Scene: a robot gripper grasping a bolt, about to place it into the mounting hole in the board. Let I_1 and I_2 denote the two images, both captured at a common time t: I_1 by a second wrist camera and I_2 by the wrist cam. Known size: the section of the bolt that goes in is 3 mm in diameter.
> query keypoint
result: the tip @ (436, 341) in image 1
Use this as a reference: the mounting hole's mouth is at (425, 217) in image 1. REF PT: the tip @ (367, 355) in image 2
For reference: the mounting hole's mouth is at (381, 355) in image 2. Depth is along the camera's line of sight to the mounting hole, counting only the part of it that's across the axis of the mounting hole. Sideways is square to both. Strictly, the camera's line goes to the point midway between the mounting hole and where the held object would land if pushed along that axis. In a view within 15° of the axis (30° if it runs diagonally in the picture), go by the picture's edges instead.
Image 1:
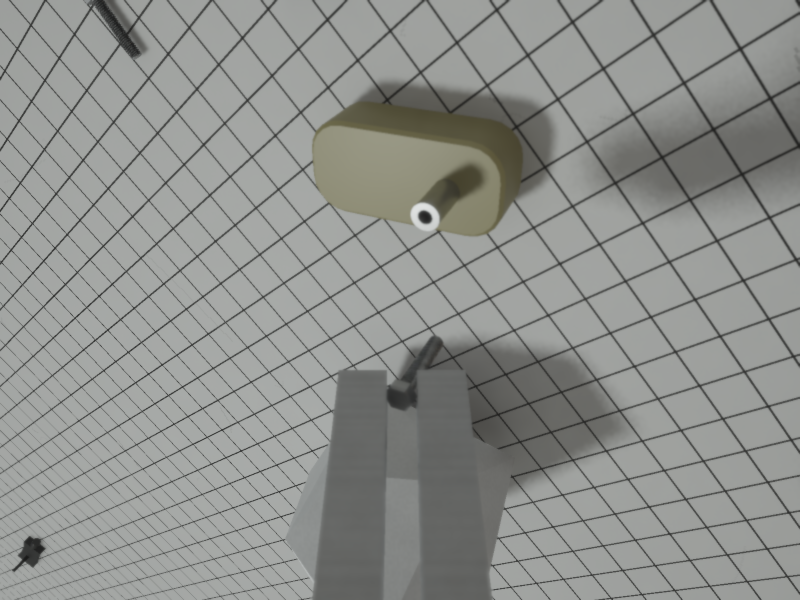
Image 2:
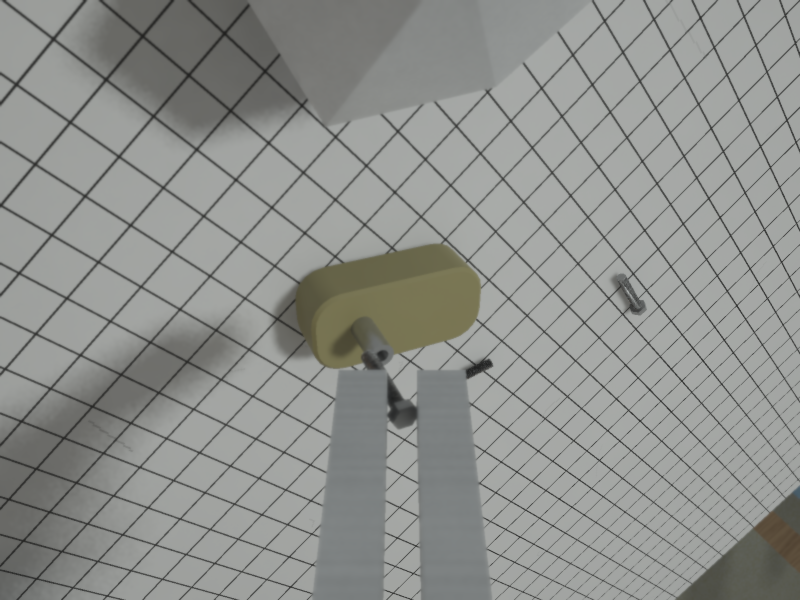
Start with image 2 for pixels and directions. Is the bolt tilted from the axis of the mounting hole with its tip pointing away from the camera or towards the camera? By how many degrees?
2.4° towards

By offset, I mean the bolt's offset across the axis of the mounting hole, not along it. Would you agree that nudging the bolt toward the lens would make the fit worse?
Yes

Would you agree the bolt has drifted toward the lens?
Yes
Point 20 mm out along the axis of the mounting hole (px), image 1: (382, 267)
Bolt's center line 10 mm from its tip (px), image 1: (415, 372)
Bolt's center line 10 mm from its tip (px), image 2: (388, 389)
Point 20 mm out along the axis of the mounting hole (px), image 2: (418, 411)
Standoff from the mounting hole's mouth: 17.3 mm
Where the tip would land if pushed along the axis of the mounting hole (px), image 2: (337, 308)
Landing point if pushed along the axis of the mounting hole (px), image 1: (467, 293)
